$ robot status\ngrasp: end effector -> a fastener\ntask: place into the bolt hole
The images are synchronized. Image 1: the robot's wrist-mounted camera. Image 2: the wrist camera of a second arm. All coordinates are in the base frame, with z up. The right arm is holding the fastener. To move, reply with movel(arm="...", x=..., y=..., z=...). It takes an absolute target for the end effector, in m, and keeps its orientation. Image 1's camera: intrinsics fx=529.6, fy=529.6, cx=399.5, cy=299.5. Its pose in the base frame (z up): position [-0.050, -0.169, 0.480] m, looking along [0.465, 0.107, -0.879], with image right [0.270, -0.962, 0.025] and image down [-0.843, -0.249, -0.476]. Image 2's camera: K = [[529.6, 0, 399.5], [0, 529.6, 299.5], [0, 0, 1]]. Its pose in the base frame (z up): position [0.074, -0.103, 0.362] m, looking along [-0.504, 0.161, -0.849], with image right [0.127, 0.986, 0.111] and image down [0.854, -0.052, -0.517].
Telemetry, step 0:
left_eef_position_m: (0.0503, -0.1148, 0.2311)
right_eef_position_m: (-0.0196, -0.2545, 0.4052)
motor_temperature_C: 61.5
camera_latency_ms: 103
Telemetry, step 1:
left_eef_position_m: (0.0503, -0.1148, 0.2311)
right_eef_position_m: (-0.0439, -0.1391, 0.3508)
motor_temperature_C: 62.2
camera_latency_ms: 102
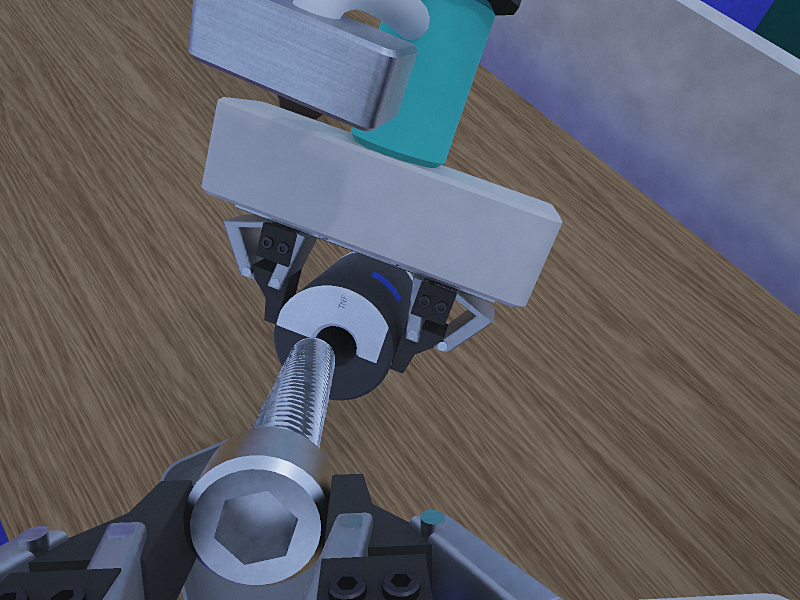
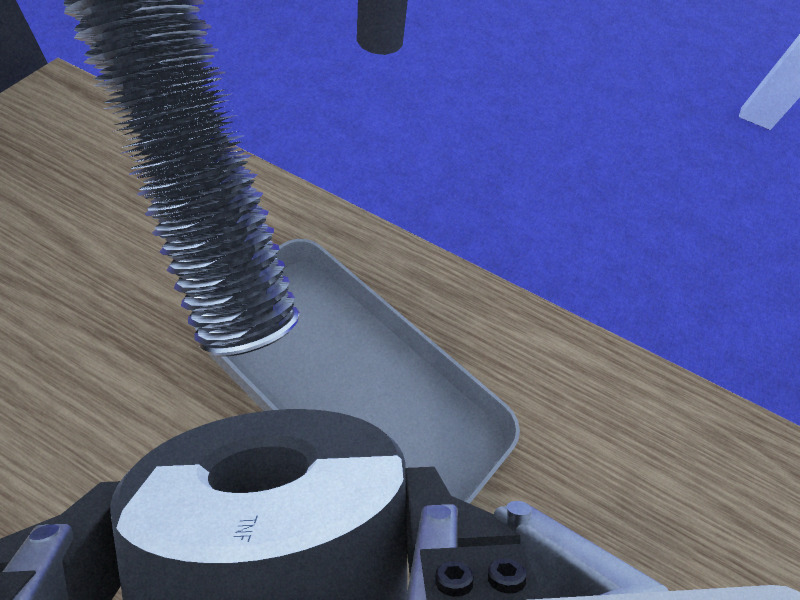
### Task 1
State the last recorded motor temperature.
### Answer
62.2 C

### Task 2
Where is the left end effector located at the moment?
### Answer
(0.0503, -0.1148, 0.2311)

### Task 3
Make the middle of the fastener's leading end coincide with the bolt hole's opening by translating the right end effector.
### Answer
movel(arm="right", x=-0.0263, y=-0.1405, z=0.3238)

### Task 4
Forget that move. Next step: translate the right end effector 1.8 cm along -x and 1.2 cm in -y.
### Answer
movel(arm="right", x=-0.0619, y=-0.1511, z=0.3508)
